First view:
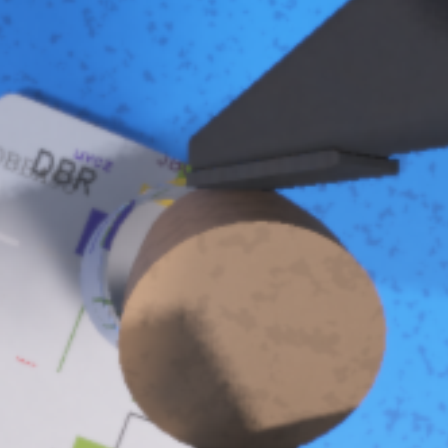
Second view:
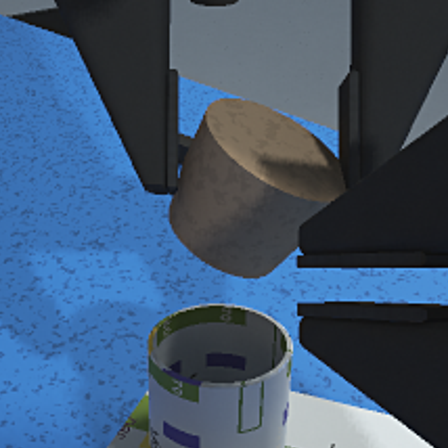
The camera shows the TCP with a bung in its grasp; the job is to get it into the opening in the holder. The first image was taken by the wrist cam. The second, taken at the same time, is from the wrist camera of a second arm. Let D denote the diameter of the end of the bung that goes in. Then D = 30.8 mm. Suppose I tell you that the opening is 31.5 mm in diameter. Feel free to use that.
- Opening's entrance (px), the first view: (196, 274)
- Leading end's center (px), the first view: (229, 268)
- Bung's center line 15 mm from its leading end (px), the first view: (241, 313)
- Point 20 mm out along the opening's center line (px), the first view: (225, 270)
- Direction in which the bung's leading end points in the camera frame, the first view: [0.05, -0.41, 0.91]
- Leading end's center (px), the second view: (223, 234)
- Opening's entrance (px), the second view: (219, 341)
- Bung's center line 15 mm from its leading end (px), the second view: (256, 182)
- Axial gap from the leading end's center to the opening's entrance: 29 mm
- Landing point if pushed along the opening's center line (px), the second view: (220, 346)
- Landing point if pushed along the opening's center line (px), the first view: (184, 274)
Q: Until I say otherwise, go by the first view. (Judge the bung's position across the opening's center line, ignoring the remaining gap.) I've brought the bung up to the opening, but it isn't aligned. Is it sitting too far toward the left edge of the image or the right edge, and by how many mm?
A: The left edge, 2 mm
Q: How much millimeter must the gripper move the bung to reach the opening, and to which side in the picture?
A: 2 mm to the right
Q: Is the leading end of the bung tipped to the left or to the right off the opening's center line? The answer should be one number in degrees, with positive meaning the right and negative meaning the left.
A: 7
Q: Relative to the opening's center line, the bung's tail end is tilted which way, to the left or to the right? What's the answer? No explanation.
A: Left
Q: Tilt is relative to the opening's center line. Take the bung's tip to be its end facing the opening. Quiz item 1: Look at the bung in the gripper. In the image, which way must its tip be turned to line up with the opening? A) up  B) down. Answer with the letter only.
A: B
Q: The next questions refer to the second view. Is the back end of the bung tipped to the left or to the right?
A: right
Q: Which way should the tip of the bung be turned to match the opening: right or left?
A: Right
